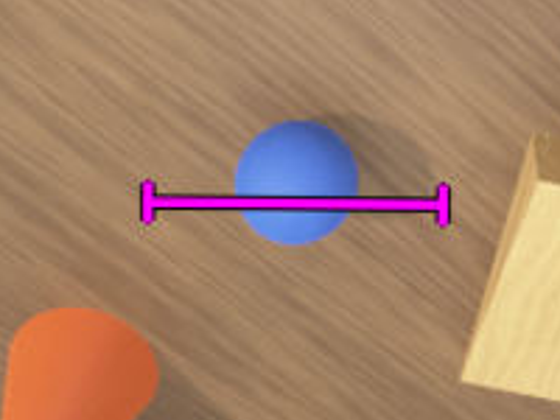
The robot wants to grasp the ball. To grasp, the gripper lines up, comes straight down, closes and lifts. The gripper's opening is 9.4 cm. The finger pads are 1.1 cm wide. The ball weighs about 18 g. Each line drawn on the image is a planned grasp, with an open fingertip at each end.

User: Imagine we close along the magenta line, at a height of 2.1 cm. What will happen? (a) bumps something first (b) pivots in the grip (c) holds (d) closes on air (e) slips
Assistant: c
